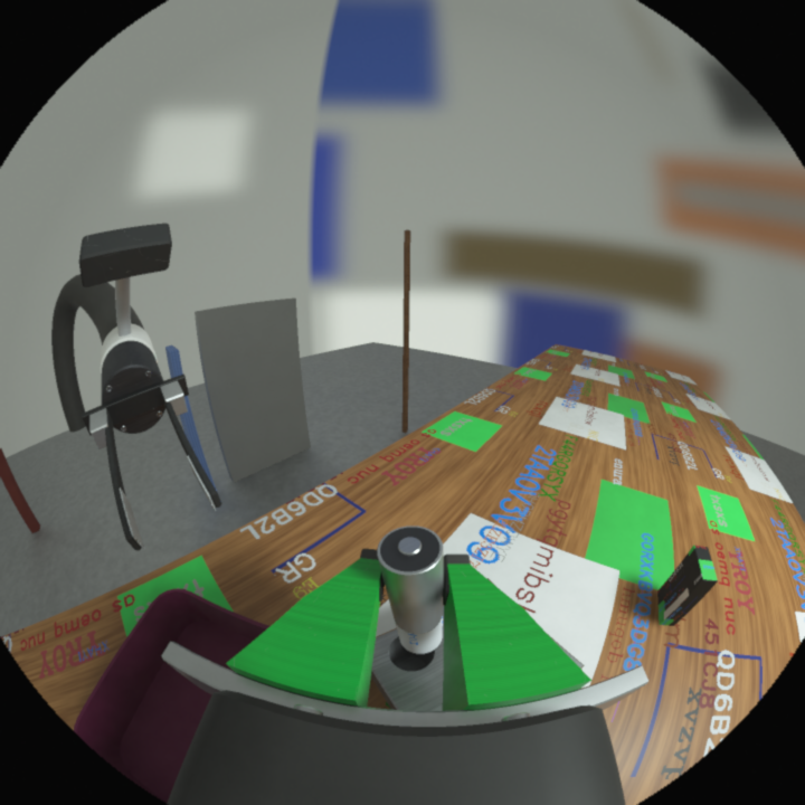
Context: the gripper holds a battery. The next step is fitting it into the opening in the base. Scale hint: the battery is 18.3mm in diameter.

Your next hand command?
Tilt the battery's top 6° to the right, pivoting on its tip. Move the battery 3 mm to the left and 4 mm nearer to the camera. Then guide it straight in.
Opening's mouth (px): (411, 651)
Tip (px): (420, 635)
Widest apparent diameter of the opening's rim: 46 px
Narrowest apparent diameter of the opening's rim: 38 px
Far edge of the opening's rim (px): (414, 633)
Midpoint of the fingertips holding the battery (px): (414, 560)
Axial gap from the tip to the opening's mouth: 14 mm
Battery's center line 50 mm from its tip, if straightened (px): (429, 577)
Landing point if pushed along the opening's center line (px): (419, 645)
